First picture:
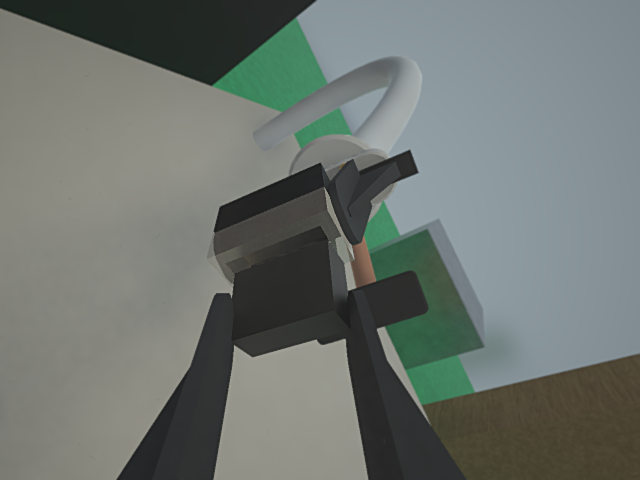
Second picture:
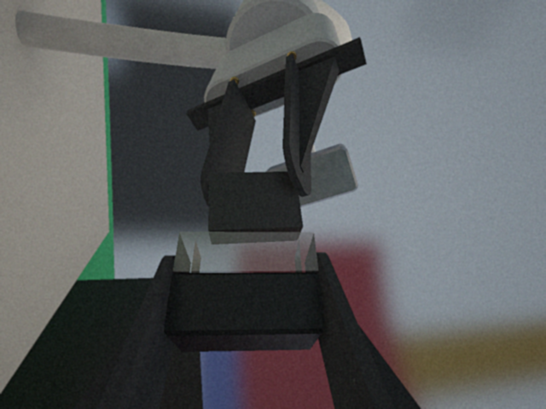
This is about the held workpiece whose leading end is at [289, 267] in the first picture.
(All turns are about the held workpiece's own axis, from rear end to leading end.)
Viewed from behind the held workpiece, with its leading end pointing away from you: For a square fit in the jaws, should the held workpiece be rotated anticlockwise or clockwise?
clockwise

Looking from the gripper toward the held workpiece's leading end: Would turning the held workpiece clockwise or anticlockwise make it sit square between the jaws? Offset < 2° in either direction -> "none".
clockwise

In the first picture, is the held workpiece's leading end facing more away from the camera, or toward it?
away
